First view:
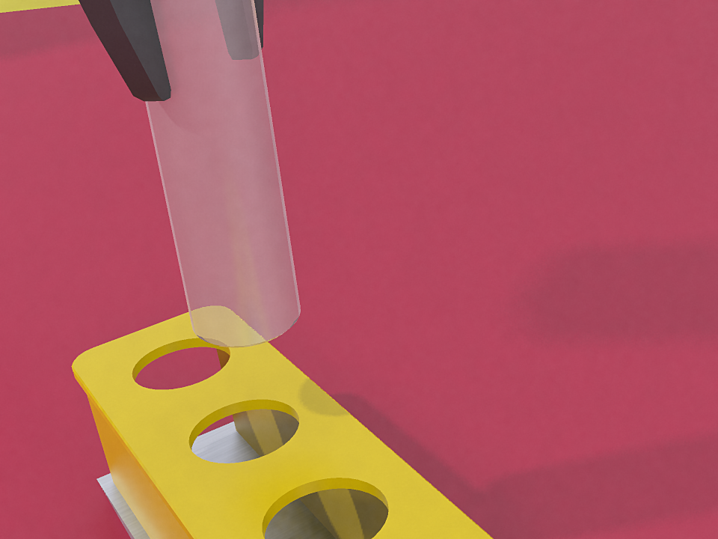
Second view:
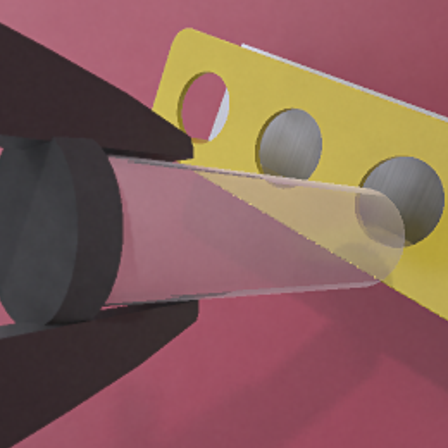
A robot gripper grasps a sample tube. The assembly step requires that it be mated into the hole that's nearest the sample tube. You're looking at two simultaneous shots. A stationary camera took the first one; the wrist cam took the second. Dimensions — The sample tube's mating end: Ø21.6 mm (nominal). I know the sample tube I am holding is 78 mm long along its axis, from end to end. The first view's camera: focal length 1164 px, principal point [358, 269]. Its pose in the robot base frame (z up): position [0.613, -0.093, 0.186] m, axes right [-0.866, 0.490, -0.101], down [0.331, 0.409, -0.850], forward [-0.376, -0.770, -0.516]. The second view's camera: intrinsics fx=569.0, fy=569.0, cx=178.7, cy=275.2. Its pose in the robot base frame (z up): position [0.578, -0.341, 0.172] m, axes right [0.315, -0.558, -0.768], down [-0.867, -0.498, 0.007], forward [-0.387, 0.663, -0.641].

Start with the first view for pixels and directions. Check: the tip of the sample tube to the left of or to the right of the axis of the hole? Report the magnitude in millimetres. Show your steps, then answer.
Leading end at [246, 320], hole at [244, 430]
Gap along the axis ≈ 20.5 mm
Pushed straight in, it lands at [266, 407]
Its miss has a component of 27.1 px right
Scale that way ≈ 4.98 px/mm
Offset = 27.1 / 4.98 = 5.4 mm
So: 5.4 mm right

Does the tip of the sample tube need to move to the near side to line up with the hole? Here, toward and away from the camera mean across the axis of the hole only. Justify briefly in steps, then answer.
The first view: leading end at [246, 320], hole at [244, 430]
The second view: leading end at [360, 238], hole at [397, 202]
Let g be the gap along the axis, d the offset away from the first view's camera, and s the offset to the right in the first view
s ≈ 5.4 mm
In the first view it looks 20.8 mm out along the axis: 0.85 g + 0.52 d - 0.01 s = 20.8
In the second view it looks 6.7 mm out along the axis: 0.4 g - 0.72 d + 0.57 s = 6.7
Solving: g = 20.6 mm, d = 6.4 mm
So: Yes

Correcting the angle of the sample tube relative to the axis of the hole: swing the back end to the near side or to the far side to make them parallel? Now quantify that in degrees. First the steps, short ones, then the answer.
If it were straight, the sample tube would be seen about 64° from end-on
It's seen about 59° from end-on
Its back end leans 64 - 59 = 5° to the near side, so its leading end points to the far side
So: 5° to the far side

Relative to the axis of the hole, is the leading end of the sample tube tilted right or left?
Left
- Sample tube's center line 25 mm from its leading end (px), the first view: [226, 207]
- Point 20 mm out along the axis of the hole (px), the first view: [223, 343]
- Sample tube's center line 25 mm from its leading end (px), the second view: [287, 236]
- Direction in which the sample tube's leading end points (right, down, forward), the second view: [0.76, -0.03, 0.65]
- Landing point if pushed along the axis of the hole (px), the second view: [399, 236]

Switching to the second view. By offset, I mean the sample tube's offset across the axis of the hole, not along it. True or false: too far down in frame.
True
